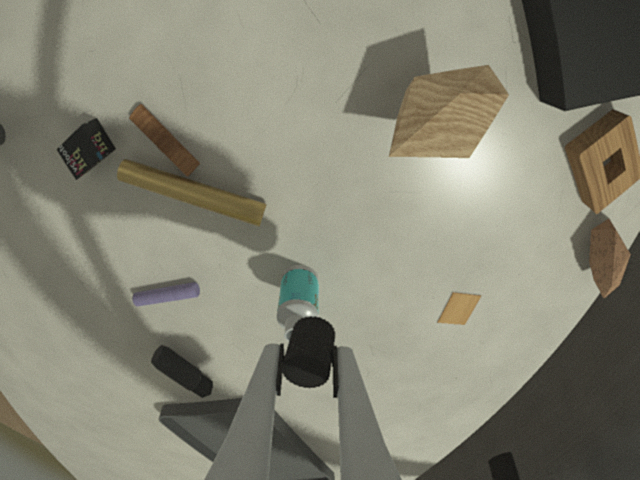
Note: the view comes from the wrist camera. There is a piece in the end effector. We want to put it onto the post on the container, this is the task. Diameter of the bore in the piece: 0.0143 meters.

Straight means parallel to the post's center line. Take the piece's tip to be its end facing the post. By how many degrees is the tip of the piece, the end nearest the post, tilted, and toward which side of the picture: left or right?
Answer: 7° to the right

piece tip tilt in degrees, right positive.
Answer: 7

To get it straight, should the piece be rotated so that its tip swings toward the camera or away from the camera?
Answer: Toward the camera

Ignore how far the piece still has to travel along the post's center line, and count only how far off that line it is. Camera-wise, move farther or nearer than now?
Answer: Farther

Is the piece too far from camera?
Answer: No

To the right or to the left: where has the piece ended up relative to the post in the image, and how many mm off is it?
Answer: To the right, 9 mm

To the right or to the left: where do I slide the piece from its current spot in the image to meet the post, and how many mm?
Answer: To the left, 9 mm
